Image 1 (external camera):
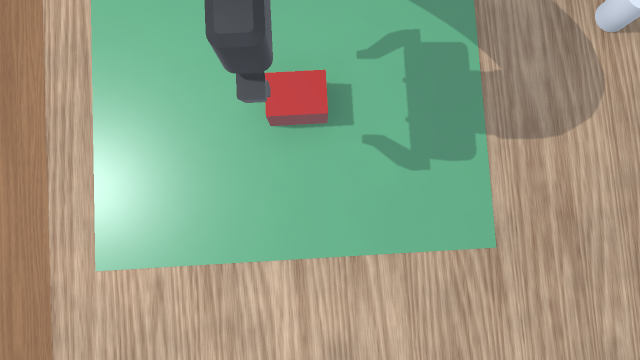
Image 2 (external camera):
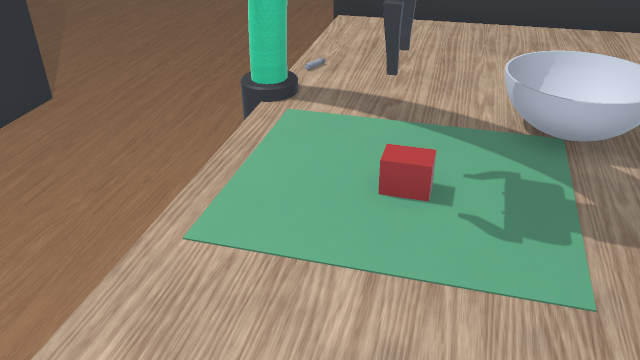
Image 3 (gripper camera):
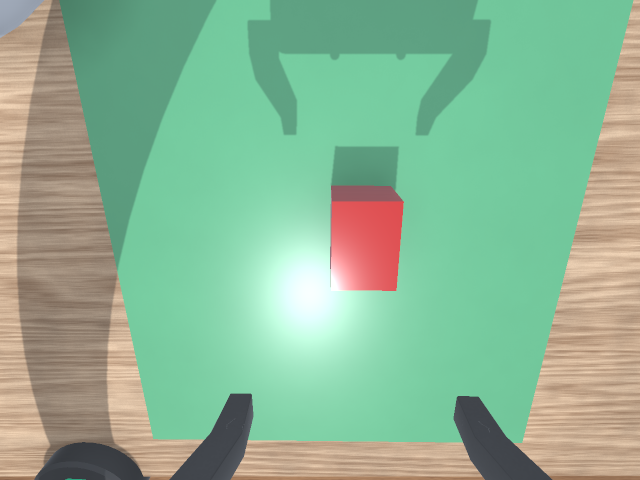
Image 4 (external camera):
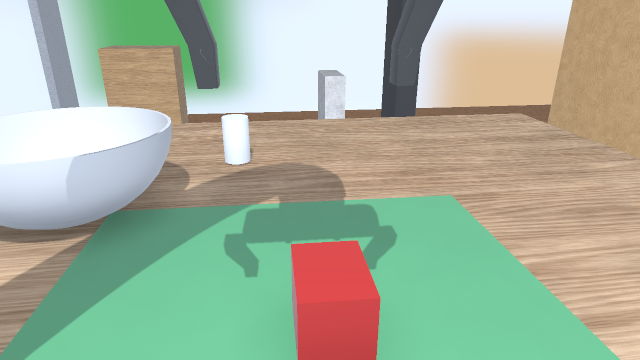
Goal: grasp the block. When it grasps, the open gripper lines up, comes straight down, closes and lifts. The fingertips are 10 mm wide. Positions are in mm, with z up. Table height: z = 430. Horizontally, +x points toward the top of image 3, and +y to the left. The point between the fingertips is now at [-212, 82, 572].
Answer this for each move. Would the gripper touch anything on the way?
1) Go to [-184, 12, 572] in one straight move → No
